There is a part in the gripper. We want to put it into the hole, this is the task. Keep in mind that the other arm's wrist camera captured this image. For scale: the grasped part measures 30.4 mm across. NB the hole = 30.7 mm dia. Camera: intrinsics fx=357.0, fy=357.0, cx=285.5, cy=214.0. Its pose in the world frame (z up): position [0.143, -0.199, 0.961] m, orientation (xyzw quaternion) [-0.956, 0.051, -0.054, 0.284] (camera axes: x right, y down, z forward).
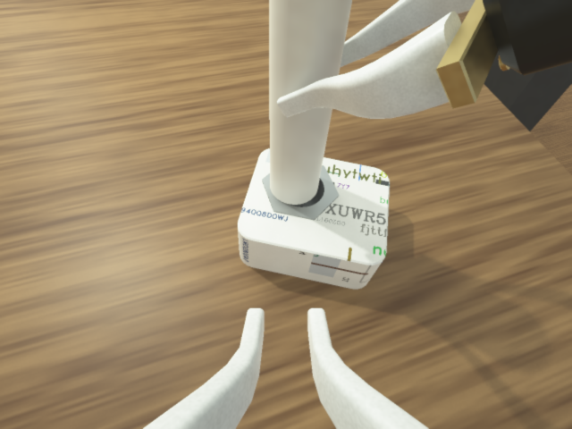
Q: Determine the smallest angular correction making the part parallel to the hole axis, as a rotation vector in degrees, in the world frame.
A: [0, 2, 0]
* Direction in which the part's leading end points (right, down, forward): [-0.04, 0.55, 0.84]

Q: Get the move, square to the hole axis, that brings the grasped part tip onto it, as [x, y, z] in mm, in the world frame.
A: [4.1, -1.2, 0.0]
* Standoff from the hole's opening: 1.1 mm
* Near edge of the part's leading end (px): (290, 204)
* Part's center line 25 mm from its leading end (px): (296, 157)
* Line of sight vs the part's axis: 38 degrees
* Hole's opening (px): (300, 187)

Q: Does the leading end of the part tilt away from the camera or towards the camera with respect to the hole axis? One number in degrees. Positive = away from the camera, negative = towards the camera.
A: 0
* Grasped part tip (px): (293, 184)
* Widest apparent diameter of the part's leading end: 48 px
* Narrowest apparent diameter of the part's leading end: 38 px

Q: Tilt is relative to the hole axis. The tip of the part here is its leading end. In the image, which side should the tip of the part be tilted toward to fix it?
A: Left

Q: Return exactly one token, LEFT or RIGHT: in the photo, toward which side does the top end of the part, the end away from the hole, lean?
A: LEFT

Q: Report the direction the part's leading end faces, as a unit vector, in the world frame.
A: [0.04, 0.00, -1.00]
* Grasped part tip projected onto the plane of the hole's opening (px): (293, 185)

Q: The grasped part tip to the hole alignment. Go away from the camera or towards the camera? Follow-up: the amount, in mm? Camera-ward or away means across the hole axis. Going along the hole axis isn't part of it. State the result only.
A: 0.1 mm towards
